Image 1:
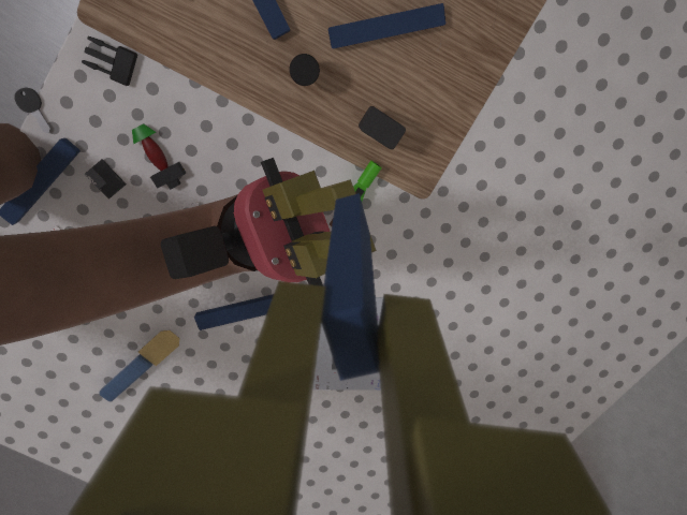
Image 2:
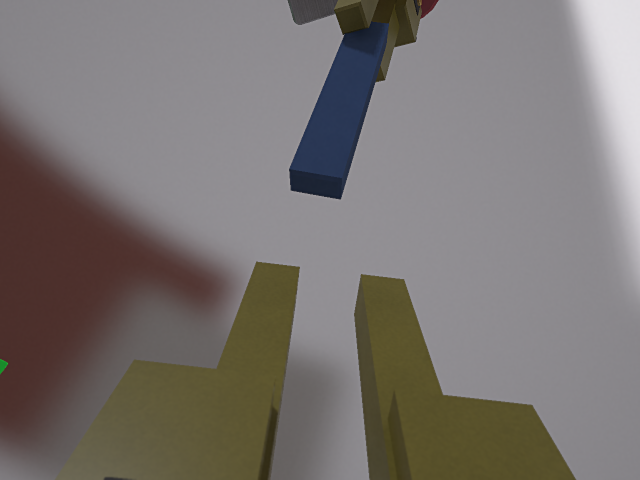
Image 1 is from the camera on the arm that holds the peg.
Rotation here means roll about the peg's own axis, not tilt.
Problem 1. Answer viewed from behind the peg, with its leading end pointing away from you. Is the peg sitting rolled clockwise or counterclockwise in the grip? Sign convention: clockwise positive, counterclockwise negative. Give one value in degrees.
-22
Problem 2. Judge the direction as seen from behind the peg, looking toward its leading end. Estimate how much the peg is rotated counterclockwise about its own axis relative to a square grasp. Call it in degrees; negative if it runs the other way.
22
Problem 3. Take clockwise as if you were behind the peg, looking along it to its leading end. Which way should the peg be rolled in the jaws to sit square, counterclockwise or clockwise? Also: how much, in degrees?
clockwise, 22°
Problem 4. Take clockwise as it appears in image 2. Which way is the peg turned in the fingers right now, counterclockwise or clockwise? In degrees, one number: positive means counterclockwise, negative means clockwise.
-22
